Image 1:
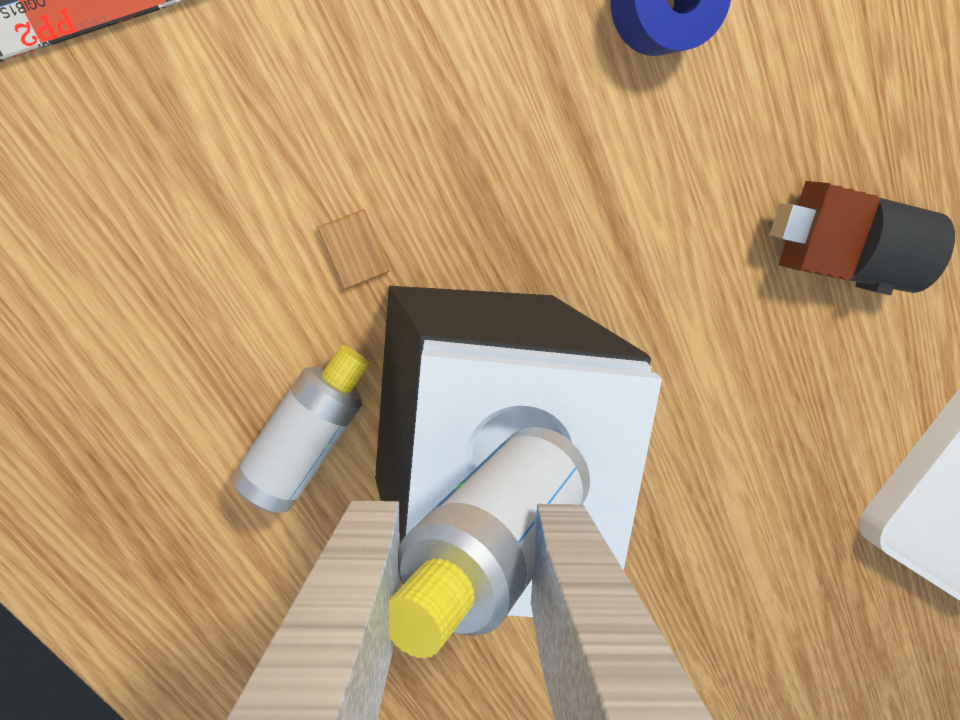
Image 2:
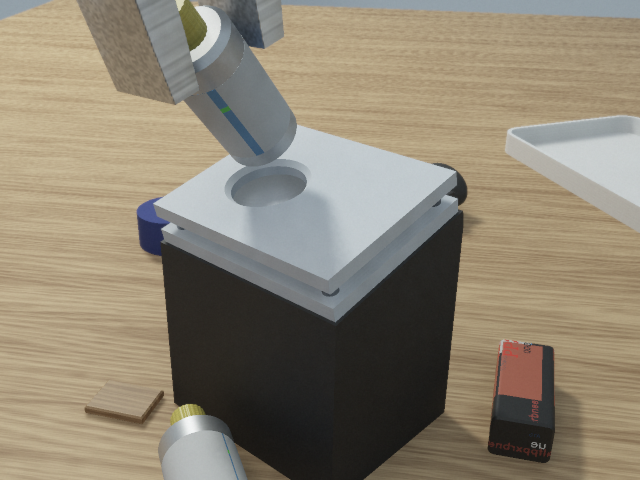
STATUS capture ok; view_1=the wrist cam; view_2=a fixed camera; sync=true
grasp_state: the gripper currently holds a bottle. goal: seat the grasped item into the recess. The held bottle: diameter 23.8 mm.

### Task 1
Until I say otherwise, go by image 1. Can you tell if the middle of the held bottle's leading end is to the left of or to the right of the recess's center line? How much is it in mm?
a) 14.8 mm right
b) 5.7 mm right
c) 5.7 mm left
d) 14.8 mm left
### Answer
b

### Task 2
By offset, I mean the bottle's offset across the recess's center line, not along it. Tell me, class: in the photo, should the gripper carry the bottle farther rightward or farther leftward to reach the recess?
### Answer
It should carry it farther leftward.

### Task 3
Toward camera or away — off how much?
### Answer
1.2 mm toward the camera.

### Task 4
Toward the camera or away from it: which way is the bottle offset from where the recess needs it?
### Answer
Toward

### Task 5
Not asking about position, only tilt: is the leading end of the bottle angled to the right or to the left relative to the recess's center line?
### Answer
Right

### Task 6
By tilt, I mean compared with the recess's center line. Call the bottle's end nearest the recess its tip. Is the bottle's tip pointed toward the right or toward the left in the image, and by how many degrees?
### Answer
Toward the right, 28°
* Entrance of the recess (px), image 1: (519, 456)
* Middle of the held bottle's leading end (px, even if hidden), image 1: (545, 469)
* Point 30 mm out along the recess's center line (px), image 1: (531, 513)
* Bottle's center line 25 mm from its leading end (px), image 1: (502, 519)
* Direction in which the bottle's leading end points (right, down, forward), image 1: [0.44, -0.31, 0.84]
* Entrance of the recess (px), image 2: (267, 181)
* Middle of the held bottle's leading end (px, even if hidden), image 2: (264, 137)
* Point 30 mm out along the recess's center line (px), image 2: (250, 97)
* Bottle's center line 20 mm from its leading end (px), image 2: (236, 100)
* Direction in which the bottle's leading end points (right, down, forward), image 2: [0.36, 0.43, 0.83]
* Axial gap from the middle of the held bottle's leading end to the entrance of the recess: 13.0 mm
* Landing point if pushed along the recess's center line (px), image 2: (271, 172)
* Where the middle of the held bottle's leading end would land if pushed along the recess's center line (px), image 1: (540, 447)

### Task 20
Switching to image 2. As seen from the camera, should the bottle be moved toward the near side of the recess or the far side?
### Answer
near
